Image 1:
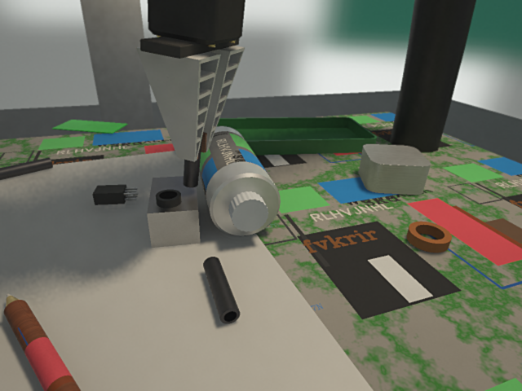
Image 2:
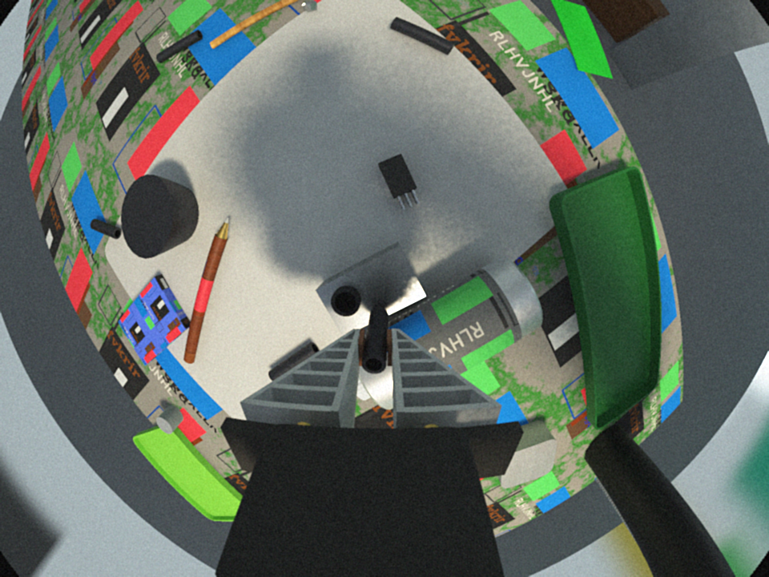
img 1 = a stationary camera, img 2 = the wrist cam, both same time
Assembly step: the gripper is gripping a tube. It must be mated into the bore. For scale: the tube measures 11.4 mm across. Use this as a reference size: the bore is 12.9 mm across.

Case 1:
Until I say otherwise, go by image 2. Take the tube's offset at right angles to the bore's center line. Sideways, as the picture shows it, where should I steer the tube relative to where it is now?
Further left
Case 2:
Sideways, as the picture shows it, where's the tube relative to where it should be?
Too far right
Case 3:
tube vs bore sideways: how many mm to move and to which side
21 mm, left
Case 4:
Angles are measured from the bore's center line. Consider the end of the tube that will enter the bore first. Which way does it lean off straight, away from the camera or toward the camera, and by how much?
Toward the camera, 9°
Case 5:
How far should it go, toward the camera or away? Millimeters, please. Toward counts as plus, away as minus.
+2 mm
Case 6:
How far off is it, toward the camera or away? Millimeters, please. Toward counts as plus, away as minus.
-2 mm
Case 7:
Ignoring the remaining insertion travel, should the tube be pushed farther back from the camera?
No.
